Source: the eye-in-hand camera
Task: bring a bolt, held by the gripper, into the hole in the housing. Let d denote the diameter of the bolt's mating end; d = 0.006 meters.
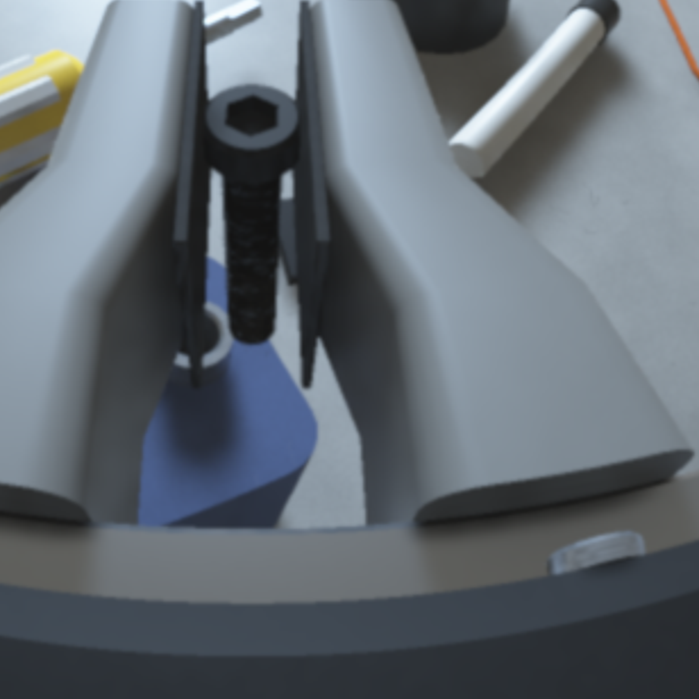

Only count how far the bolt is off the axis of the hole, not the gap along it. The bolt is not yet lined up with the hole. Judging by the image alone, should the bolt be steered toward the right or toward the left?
Toward the left

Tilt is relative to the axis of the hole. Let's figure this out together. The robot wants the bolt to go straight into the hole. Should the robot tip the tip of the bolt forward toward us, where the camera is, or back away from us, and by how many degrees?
Back away from us, 3 degrees.

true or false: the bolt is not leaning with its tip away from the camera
true

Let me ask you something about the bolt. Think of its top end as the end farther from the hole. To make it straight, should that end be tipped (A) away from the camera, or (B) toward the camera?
B

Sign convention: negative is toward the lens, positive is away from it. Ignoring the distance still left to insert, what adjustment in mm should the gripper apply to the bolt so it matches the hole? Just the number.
3.0

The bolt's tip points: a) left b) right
b

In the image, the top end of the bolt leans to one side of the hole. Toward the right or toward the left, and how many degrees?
Toward the left, 5°
